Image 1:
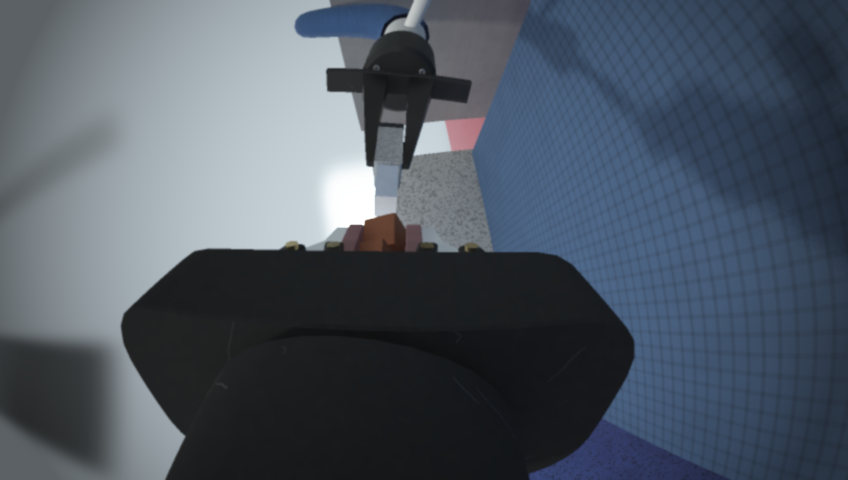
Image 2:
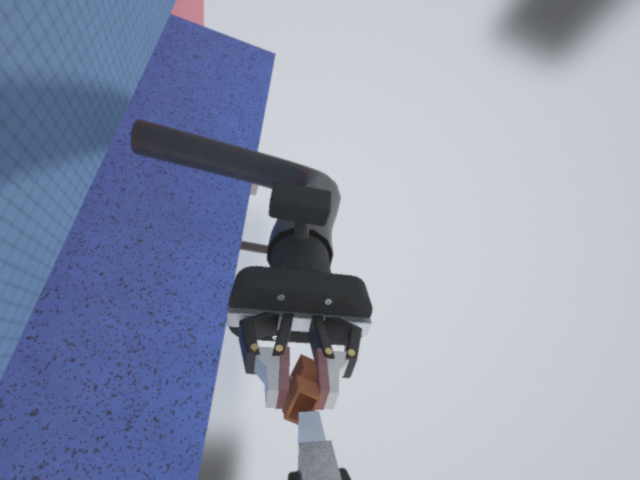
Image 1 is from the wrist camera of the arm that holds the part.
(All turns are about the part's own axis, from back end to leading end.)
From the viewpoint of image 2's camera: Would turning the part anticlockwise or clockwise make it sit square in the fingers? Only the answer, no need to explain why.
Anticlockwise

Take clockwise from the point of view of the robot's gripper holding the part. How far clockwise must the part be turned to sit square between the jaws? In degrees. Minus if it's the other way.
21

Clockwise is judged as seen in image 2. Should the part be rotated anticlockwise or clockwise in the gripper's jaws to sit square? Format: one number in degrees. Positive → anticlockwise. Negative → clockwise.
21
